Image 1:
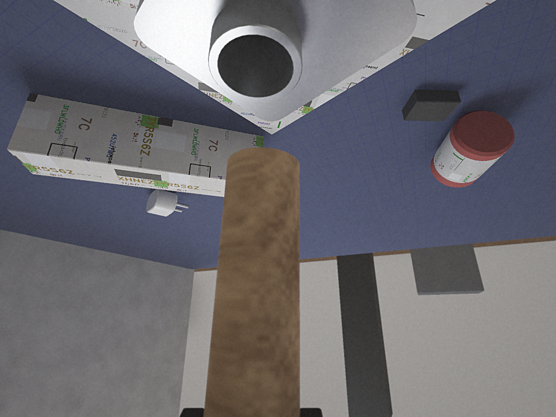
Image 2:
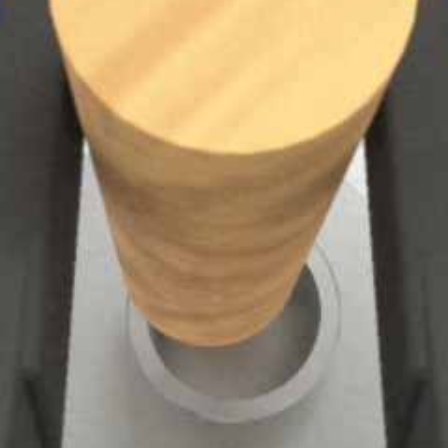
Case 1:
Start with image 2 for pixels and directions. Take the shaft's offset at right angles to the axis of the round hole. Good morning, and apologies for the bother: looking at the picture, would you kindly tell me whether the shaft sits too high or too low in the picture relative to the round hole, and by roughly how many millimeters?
Too high, by 3.4 mm
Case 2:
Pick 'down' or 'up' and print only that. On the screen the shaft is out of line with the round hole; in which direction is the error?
up
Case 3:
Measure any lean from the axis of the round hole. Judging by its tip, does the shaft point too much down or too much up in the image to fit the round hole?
down
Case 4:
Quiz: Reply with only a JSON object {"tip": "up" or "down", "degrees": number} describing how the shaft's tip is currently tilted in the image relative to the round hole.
{"tip": "down", "degrees": 2}
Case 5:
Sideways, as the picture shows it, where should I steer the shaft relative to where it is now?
Further right
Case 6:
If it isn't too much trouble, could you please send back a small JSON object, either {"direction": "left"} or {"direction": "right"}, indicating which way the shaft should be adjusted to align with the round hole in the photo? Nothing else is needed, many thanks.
{"direction": "right"}
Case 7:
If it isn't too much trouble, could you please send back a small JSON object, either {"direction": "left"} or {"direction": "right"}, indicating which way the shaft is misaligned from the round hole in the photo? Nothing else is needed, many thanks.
{"direction": "left"}
